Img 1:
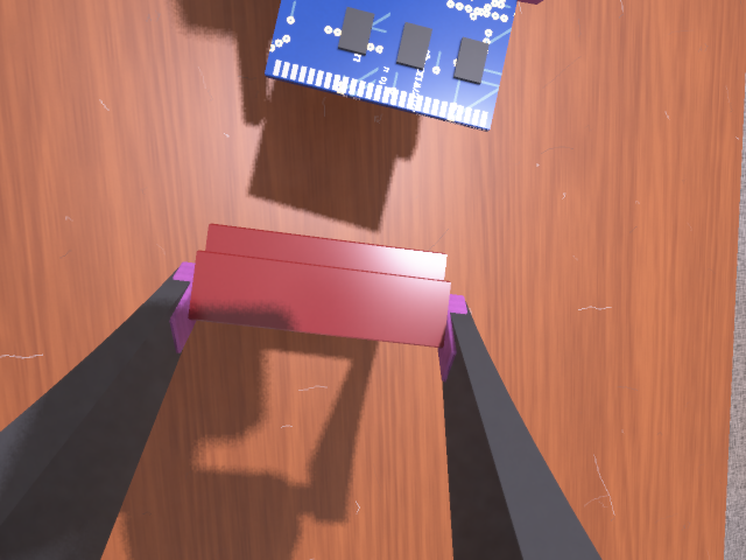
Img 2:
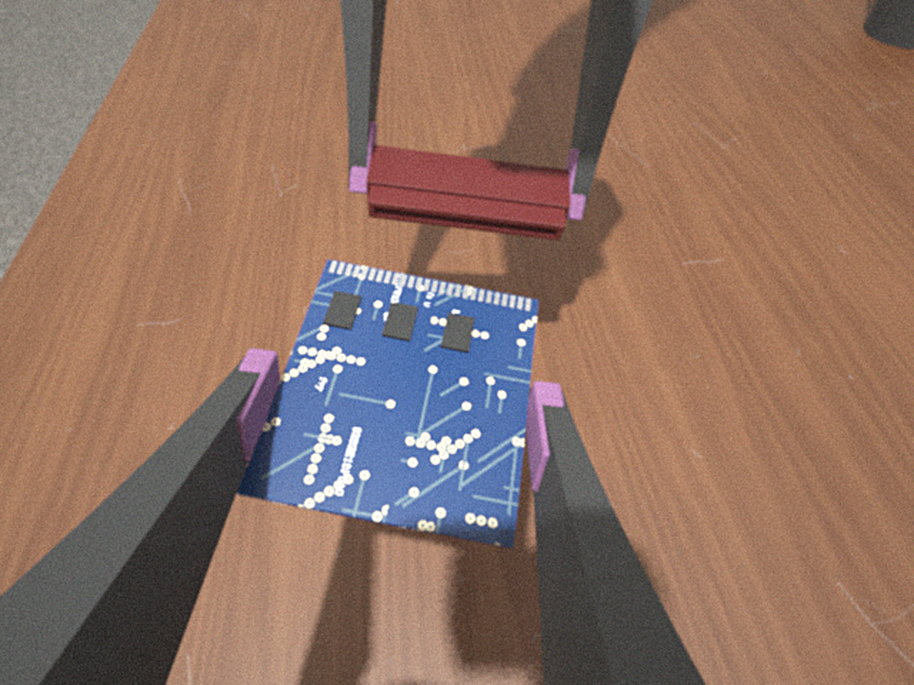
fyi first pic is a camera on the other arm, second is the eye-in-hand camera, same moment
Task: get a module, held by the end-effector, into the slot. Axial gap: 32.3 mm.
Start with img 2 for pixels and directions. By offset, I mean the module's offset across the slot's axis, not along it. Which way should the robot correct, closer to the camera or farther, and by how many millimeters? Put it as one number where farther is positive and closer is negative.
+10.9 mm
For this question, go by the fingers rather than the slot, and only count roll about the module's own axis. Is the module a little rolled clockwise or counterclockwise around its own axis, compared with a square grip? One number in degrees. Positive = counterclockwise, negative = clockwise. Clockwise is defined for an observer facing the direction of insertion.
0
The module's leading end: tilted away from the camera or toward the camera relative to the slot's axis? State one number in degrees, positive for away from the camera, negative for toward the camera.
1
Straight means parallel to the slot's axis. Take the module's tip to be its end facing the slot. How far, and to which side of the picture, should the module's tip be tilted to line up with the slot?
5° to the left
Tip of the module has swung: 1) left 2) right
2
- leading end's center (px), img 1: (378, 104)
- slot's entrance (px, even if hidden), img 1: (330, 239)
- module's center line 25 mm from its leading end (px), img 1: (401, 2)
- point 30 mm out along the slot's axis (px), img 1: (344, 125)
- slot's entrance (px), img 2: (466, 222)
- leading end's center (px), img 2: (433, 281)
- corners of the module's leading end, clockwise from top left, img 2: (330, 259), (535, 299), (534, 302), (331, 263)
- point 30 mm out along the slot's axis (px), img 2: (459, 301)
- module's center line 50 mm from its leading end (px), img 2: (387, 468)
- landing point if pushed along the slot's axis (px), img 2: (443, 192)
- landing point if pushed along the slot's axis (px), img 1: (362, 239)
